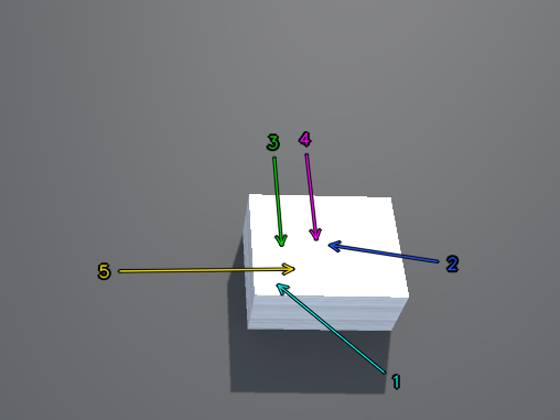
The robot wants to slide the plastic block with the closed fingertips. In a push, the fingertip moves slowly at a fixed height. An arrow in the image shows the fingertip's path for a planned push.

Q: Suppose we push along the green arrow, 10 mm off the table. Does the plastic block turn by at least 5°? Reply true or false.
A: true
